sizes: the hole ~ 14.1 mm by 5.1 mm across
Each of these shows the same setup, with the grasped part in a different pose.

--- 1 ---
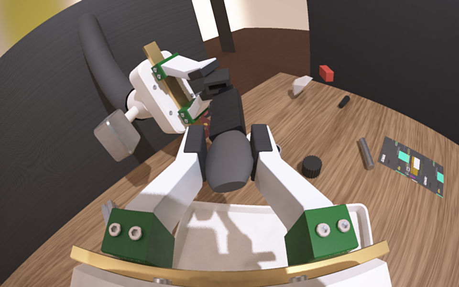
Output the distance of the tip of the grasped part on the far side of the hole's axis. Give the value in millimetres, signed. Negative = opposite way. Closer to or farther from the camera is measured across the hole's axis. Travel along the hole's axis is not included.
0.8
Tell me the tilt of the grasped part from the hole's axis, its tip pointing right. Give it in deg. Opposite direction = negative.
0
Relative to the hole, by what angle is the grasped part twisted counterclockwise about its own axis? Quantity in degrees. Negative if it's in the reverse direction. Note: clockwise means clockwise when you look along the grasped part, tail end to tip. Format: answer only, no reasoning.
15
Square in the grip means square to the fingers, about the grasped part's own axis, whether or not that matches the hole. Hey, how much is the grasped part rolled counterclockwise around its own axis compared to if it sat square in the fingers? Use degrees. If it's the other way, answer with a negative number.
24
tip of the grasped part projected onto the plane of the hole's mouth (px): (226, 88)

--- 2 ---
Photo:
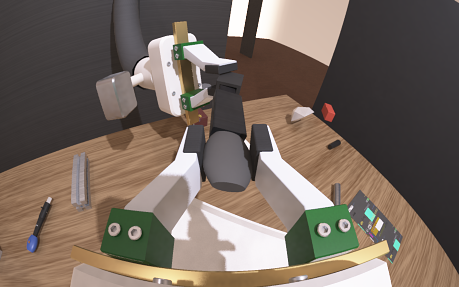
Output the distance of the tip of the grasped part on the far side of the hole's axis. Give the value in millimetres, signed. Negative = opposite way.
-1.8
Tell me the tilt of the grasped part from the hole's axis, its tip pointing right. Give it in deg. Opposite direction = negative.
-10
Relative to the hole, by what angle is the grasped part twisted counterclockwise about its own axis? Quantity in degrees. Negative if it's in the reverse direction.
-10
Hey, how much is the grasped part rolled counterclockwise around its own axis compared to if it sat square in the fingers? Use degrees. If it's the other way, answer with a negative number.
-20
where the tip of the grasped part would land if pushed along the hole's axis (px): (227, 86)

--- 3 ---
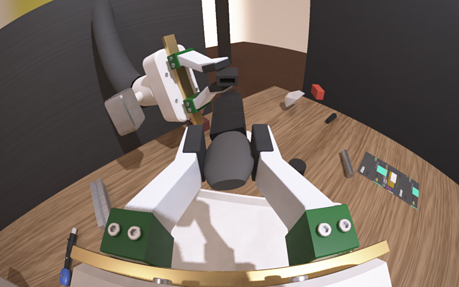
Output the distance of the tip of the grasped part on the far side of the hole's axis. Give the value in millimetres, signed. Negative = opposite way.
0.1
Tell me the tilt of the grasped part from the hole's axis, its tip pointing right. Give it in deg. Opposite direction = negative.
0
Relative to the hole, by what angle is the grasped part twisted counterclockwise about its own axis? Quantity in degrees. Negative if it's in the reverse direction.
16
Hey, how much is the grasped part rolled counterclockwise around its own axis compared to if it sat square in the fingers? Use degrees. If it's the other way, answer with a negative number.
16
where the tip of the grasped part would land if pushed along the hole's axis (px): (228, 80)

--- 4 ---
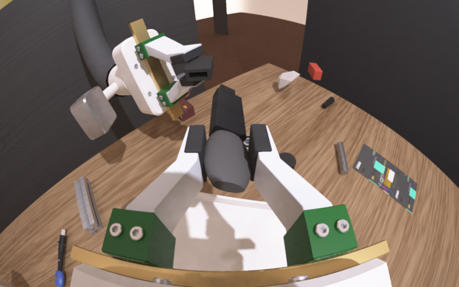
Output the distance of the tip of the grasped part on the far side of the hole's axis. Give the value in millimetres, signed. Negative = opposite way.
9.2
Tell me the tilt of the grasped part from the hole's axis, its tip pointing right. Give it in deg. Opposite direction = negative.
0
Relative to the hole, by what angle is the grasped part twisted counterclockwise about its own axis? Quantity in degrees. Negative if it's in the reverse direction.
-28
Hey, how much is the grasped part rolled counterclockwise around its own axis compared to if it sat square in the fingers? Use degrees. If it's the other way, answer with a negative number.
-28
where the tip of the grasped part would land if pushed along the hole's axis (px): (227, 88)
